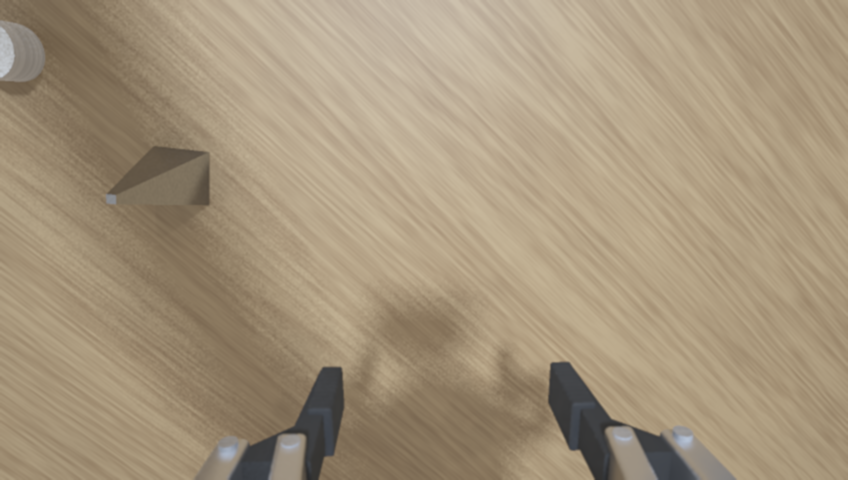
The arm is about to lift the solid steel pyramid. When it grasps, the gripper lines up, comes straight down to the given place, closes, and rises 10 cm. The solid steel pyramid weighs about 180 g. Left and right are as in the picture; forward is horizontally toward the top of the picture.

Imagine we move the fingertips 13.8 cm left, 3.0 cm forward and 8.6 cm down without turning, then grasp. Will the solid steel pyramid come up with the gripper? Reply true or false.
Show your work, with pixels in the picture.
Open fingertips: (64, 232) and (209, 230)
Their height above the table: 5.0 cm
Way in: clear.
Between the pads: nothing. They close 0.6 cm to the side of it.
Answer: false

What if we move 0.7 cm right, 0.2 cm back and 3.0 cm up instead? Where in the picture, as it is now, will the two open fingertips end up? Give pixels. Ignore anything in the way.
(355, 452) and (600, 446)

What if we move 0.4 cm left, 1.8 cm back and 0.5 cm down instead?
(337, 428) and (531, 424)

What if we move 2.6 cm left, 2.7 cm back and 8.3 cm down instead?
(314, 346) and (449, 344)

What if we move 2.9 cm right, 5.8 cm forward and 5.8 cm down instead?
(428, 179) and (591, 176)
